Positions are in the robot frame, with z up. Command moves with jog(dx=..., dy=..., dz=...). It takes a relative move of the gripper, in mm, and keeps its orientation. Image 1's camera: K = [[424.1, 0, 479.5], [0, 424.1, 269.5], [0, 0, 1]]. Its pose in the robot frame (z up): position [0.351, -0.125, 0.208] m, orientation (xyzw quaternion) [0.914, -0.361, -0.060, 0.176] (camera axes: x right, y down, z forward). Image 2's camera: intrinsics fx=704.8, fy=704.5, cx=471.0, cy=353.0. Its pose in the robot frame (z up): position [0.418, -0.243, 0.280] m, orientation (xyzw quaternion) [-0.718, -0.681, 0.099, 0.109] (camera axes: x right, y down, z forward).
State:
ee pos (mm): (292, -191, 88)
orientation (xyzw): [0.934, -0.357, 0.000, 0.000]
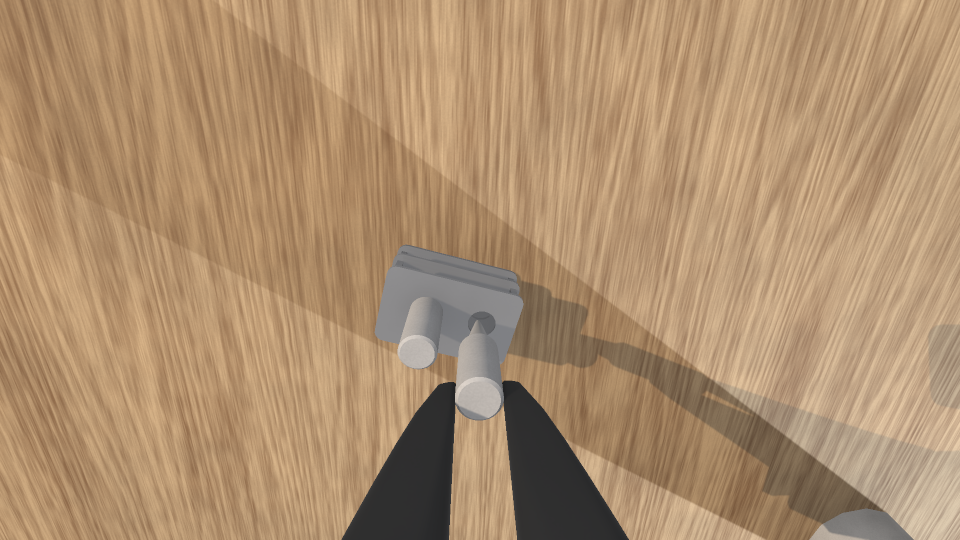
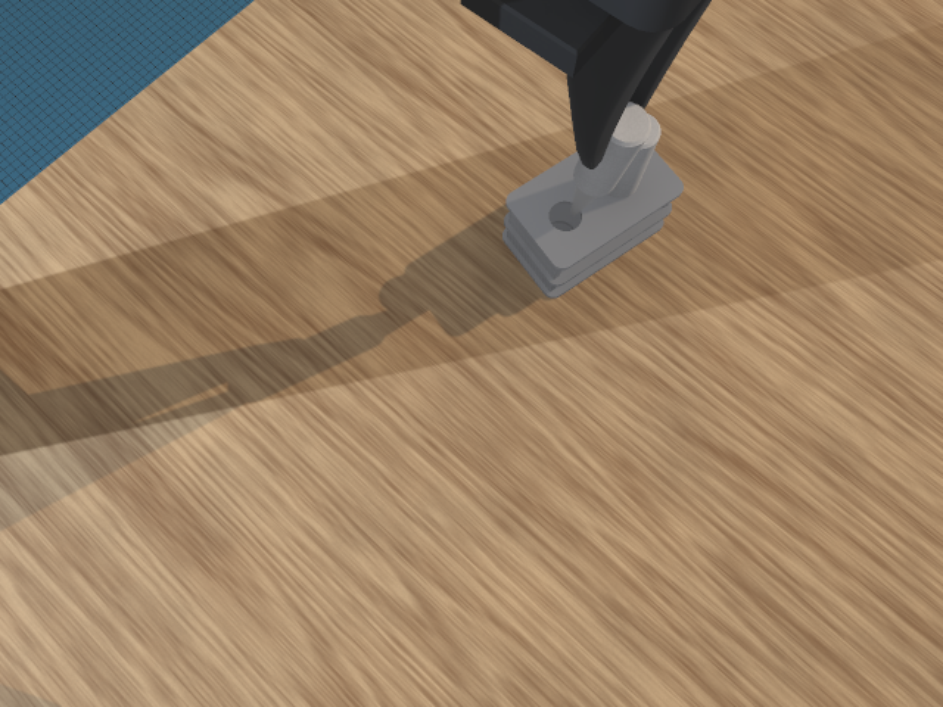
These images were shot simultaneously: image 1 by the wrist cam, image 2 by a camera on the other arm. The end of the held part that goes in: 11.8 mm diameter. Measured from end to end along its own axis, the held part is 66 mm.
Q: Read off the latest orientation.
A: [0.934, -0.357, 0.000, 0.000]
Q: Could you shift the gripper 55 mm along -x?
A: jog(dx=-55, dy=0, dz=0)
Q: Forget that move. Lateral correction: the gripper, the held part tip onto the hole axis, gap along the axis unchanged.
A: jog(dx=0, dy=-3, dz=0)
